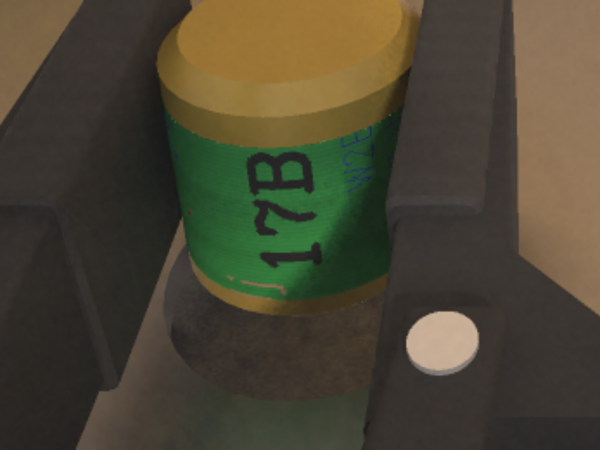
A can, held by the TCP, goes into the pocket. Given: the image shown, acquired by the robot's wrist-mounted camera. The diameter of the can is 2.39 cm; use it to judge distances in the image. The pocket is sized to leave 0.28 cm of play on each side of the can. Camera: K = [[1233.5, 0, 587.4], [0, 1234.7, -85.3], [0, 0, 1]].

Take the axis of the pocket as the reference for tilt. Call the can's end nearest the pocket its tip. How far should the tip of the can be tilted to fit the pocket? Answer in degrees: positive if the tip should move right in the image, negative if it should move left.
+2°
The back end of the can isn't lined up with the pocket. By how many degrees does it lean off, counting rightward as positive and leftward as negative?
+2°
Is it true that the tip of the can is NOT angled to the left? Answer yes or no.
no
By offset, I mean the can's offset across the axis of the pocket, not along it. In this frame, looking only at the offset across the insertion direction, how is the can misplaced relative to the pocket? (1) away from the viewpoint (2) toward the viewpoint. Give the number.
1
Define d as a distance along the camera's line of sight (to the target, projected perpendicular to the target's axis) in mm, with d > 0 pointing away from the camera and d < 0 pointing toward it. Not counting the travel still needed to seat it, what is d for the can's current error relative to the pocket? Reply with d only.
1.6
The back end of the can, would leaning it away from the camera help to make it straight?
No
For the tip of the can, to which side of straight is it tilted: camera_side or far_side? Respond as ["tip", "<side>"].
["tip", "camera_side"]
